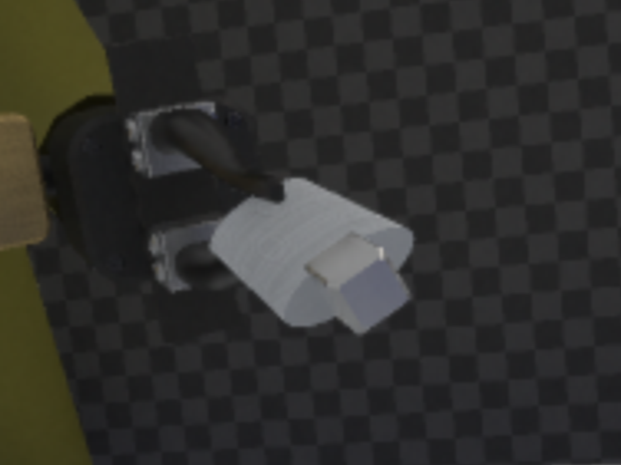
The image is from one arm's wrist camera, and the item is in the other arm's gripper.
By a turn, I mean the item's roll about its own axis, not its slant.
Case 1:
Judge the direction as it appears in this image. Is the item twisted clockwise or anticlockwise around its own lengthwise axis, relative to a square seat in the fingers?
anticlockwise
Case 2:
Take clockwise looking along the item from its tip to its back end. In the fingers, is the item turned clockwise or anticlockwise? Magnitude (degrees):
anticlockwise, 24 degrees
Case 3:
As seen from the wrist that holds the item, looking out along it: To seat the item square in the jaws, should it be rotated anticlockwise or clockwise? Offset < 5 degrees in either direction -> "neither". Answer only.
anticlockwise
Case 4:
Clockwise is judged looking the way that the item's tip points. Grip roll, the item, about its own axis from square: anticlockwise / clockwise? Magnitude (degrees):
clockwise, 24 degrees
